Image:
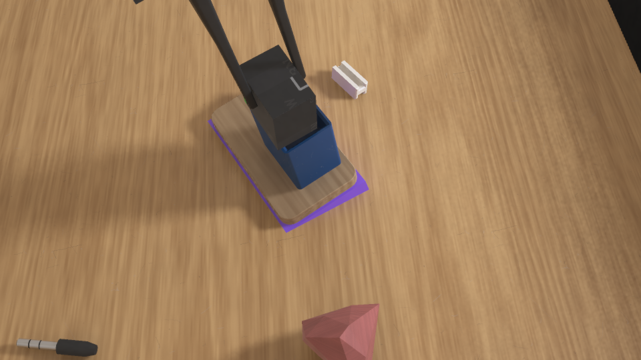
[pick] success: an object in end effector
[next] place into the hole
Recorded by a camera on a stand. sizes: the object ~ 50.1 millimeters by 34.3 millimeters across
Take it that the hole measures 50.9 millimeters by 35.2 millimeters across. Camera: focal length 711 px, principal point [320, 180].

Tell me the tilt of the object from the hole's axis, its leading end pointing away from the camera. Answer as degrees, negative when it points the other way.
6.5
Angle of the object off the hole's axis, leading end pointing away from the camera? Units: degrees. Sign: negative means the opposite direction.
6.5
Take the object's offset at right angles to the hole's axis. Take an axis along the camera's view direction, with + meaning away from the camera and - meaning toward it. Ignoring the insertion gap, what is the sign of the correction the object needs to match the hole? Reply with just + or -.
+
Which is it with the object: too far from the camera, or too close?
Too close to the camera, 1.5 mm.
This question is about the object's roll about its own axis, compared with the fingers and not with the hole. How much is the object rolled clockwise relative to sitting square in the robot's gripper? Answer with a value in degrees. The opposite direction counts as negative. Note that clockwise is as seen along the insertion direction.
0.3
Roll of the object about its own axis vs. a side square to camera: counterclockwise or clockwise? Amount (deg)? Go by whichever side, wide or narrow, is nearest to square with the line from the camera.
23.7° counterclockwise
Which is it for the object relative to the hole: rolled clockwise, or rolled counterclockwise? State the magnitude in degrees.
1.3° clockwise
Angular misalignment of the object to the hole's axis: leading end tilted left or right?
Left
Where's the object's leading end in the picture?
[280, 114]
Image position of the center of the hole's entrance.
[289, 113]
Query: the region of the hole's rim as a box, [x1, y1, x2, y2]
[253, 80, 326, 148]
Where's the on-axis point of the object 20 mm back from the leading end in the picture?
[278, 101]
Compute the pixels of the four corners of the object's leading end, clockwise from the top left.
[244, 101], [283, 80], [317, 128], [278, 150]
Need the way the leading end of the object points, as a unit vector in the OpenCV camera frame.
[0.02, 0.40, 0.91]
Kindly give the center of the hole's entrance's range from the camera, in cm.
54.6 cm
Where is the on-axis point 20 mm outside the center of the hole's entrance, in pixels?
[283, 99]
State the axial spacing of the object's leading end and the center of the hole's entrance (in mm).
4.6
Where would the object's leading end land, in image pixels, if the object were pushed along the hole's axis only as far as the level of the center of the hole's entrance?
[281, 118]
